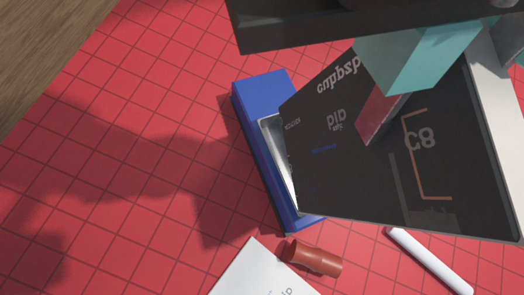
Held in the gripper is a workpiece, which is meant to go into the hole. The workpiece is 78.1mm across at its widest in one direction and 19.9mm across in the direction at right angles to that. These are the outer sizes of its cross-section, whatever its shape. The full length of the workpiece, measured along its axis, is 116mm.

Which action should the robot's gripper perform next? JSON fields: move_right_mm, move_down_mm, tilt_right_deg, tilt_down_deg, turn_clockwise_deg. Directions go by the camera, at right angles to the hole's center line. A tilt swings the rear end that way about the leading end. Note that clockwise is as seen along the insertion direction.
{"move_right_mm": -3.4, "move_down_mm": -0.6, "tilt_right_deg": -13, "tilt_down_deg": -9, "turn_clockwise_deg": -9}
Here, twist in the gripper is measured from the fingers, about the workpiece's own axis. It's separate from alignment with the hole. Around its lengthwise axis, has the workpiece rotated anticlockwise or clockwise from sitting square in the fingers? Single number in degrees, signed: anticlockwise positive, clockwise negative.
-2.2
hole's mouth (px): (290, 160)
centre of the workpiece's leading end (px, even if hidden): (298, 156)
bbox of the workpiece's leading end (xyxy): [278, 105, 320, 212]
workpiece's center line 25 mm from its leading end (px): (318, 150)
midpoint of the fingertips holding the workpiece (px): (396, 127)
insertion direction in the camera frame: [-0.12, 0.34, 0.93]
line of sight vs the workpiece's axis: 30.2°
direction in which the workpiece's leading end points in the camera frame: [-0.34, 0.18, 0.92]
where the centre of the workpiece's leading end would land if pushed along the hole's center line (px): (295, 161)
